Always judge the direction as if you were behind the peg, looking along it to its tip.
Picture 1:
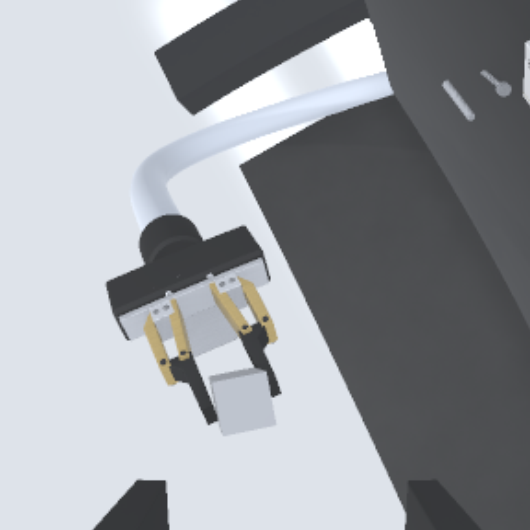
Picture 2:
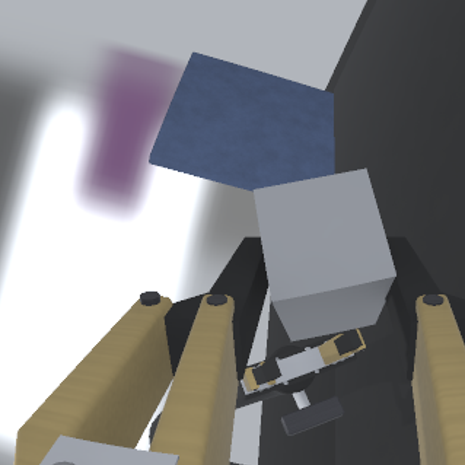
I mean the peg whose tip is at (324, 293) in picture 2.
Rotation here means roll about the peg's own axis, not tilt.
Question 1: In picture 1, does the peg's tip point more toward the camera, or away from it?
Toward

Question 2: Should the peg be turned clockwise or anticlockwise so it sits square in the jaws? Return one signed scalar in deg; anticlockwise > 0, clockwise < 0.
-12

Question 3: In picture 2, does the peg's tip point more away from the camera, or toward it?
Away
